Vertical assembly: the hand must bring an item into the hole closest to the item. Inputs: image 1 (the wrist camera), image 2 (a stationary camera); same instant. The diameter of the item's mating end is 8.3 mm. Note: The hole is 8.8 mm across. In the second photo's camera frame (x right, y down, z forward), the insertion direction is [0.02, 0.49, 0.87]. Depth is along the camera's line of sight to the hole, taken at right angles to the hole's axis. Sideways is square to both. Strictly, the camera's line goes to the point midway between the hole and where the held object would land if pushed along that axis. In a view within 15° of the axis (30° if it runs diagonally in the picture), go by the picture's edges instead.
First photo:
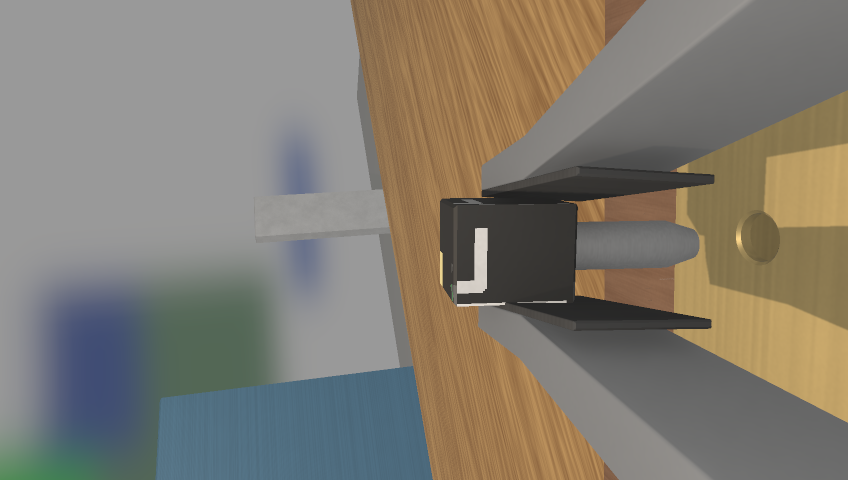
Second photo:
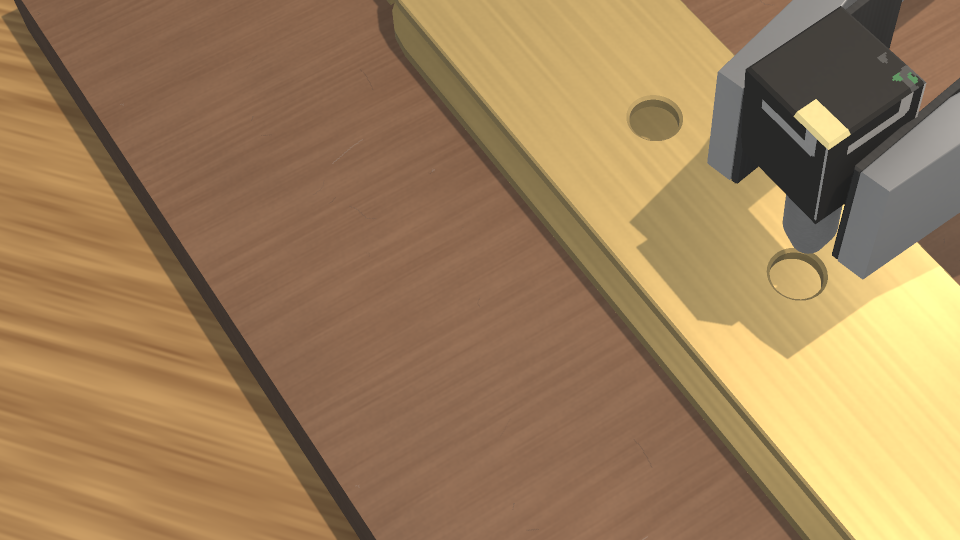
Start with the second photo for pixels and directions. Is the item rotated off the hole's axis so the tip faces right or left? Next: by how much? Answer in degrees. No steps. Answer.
5° right
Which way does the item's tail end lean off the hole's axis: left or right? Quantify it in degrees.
5° left
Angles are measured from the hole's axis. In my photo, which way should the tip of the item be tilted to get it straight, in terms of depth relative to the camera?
Toward the camera
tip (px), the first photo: (690,243)
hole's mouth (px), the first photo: (756,237)
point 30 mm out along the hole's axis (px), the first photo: (605,251)
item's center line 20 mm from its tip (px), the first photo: (581,245)
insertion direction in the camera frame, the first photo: [0.97, -0.08, 0.22]
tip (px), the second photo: (807,238)
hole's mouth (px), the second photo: (797,273)
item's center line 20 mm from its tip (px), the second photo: (818,171)
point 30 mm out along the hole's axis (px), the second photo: (836,173)
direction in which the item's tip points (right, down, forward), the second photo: [0.14, 0.46, 0.88]
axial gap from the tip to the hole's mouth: 12.7 mm
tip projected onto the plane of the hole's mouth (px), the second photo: (792,278)
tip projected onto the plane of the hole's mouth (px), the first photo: (751,238)
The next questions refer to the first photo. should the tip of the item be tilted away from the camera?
yes
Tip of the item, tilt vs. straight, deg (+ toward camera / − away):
6°
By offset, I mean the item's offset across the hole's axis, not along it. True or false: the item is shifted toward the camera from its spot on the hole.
False
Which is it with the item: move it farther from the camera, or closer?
Move it closer to the camera, 1.2 mm.
